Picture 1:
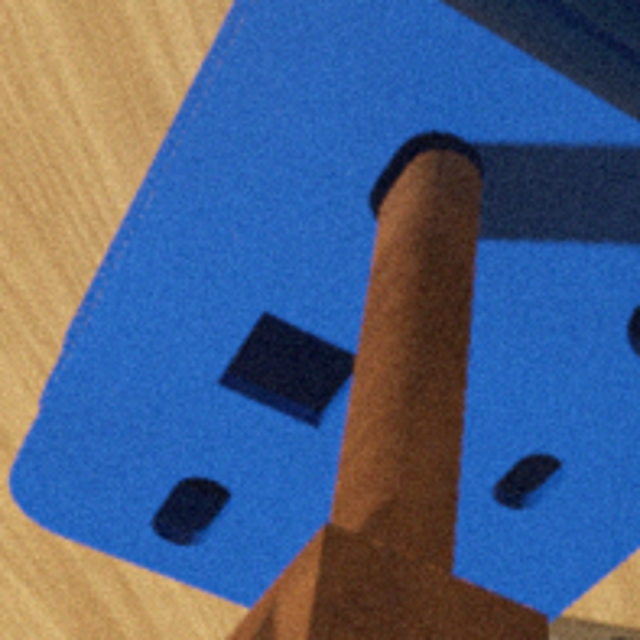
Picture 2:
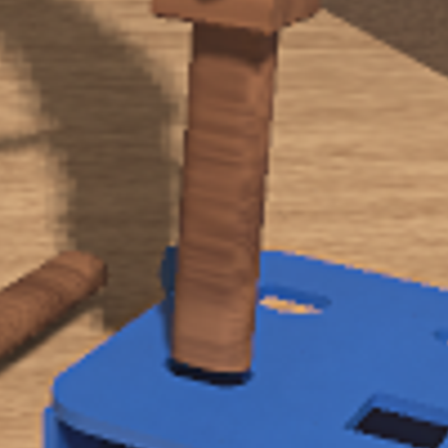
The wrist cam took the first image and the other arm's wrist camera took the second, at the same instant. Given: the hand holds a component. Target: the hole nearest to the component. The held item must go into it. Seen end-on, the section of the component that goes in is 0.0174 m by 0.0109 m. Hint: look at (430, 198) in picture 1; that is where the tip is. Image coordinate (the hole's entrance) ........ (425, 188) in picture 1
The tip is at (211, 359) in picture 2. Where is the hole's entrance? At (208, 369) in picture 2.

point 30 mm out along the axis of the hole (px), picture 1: (407, 329)
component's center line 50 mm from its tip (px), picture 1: (399, 461)
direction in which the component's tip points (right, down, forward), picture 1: [0.06, -0.74, 0.68]
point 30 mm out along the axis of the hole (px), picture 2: (218, 233)
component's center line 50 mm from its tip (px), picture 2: (227, 127)
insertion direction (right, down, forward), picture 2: [-0.08, 0.90, 0.42]
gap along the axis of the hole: 1.8 mm
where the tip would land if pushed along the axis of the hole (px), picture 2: (210, 367)
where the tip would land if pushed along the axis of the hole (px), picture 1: (431, 191)

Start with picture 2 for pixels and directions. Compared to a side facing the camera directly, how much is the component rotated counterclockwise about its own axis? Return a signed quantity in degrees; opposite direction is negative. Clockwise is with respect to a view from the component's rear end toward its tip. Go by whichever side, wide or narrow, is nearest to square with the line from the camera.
-24

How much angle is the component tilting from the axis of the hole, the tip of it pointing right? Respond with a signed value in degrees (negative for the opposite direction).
0
